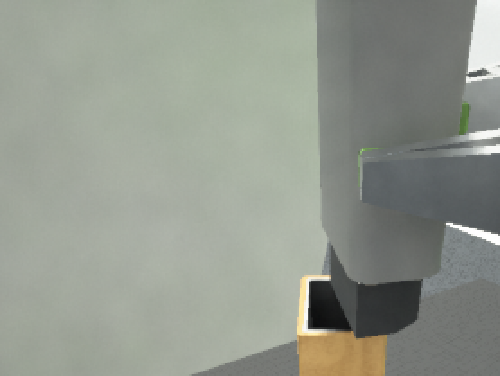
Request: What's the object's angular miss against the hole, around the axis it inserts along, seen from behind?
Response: 13 degrees counterclockwise
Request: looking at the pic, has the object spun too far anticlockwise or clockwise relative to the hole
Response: anticlockwise
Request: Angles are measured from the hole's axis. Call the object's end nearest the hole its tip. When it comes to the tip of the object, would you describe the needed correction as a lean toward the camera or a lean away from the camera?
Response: Toward
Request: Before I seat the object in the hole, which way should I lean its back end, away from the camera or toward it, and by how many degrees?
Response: Away from the camera, by 3 degrees.
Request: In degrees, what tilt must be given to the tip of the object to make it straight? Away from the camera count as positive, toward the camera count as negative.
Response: -3°
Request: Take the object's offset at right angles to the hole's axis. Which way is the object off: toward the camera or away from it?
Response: Toward the camera, 2.2 mm.
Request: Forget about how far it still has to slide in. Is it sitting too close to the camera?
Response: Yes
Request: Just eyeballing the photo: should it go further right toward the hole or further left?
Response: It should go further left.
